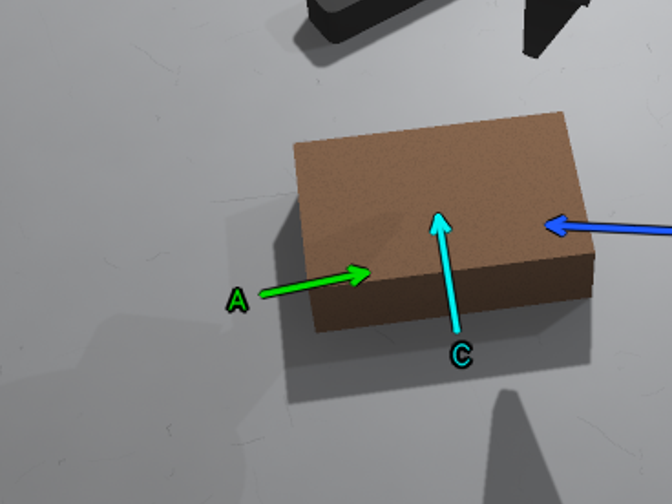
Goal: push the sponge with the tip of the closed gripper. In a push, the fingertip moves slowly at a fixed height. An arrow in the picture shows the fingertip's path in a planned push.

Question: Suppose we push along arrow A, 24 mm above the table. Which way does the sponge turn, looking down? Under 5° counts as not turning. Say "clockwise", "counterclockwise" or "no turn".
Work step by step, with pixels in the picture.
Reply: The push goes from [262, 294] to [366, 272].
In the picture, it goes mostly right.
The center of mass is at [441, 220]. Projected to the push's height, it's at [441, 206].
The push's line passes below the center of mass.
Pushing right, below the center of mass, turns it counterclockwise.
Answer: counterclockwise
